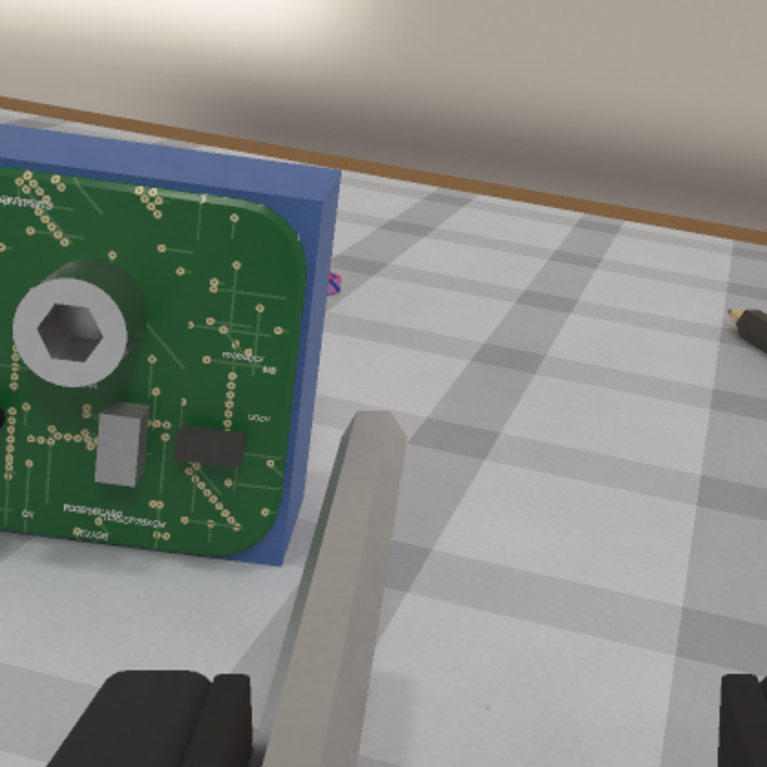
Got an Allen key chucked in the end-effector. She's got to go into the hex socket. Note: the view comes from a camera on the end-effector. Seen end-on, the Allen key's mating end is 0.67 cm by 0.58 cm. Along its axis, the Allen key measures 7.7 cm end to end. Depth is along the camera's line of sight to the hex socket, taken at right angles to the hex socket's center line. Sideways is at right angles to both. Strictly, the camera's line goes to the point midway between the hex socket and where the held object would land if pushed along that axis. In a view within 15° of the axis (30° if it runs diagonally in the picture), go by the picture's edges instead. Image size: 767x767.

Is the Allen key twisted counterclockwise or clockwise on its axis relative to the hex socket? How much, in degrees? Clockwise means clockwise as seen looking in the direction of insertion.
Counterclockwise, 8°
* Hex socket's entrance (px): [69, 333]
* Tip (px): [374, 436]
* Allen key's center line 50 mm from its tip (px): [310, 727]
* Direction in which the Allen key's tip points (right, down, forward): [0.00, -0.23, 0.97]
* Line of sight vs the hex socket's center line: 24°
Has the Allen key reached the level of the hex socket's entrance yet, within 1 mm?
No
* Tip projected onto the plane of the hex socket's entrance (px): [385, 386]
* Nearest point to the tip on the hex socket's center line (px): [24, 377]
